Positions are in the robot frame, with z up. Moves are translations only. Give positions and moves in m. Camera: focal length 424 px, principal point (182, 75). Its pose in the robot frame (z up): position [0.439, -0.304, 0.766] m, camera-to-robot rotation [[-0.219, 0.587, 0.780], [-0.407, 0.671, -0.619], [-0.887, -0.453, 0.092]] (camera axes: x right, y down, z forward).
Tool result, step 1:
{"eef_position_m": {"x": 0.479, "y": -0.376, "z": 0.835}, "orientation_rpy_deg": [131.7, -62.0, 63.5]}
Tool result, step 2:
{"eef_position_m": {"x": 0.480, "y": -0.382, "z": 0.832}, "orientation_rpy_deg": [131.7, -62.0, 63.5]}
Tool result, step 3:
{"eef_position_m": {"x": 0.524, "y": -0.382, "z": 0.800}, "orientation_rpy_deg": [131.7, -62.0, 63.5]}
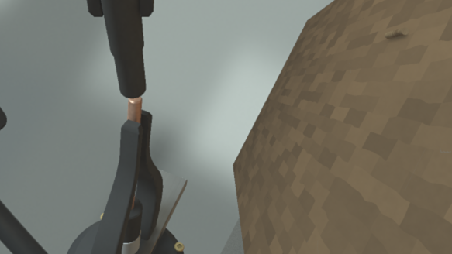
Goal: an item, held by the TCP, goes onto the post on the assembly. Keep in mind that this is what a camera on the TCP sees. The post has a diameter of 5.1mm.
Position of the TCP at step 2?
{"x": 0.480, "y": -0.382, "z": 0.832}
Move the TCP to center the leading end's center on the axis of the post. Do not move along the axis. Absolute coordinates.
{"x": 0.525, "y": -0.386, "z": 0.800}
